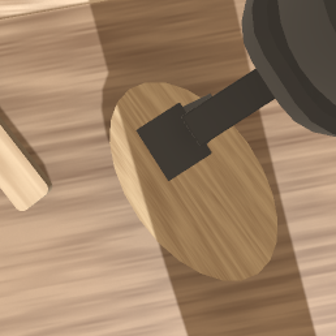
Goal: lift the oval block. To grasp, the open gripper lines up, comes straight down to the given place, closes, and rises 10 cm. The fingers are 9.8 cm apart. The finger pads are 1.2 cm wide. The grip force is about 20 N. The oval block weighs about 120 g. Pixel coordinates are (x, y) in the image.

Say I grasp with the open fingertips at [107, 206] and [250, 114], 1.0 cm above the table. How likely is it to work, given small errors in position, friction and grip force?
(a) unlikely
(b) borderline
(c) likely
c
